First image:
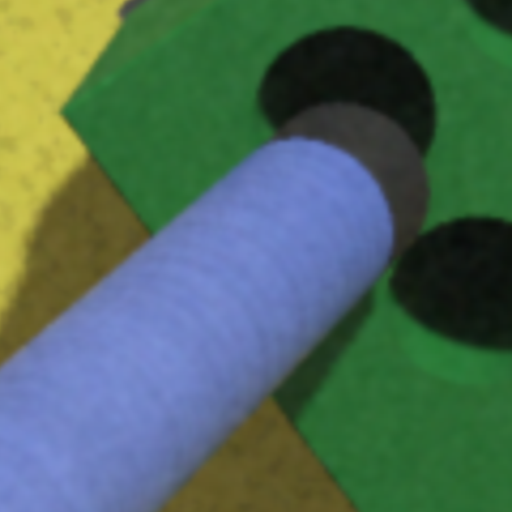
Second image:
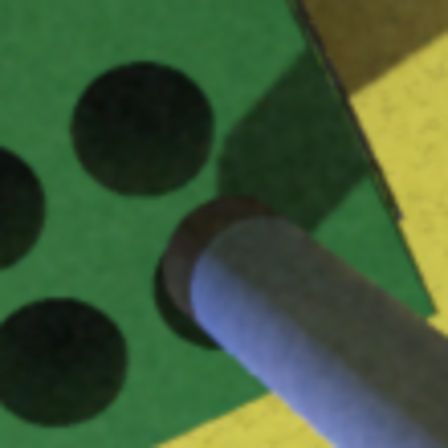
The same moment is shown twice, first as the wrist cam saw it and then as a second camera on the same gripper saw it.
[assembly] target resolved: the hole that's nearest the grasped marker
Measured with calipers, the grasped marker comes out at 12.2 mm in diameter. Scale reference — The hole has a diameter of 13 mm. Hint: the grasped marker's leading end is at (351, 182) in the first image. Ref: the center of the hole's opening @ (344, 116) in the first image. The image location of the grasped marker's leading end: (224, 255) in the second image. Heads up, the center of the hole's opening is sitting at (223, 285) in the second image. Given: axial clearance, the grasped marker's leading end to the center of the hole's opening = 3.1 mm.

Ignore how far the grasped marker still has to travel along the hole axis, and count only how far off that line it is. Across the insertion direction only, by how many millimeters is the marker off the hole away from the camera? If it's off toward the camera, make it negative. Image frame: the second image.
-3.9 mm

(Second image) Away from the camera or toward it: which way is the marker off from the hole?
toward
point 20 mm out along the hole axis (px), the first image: (318, 200)
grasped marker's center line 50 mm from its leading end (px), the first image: (24, 493)
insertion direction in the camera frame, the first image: [0.23, -0.41, 0.88]
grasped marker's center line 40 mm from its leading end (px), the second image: (403, 401)
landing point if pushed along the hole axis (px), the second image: (222, 245)
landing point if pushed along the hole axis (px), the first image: (355, 169)

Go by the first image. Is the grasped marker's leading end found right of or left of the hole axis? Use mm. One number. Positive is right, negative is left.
1.8

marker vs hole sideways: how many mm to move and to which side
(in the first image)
1.8 mm, left
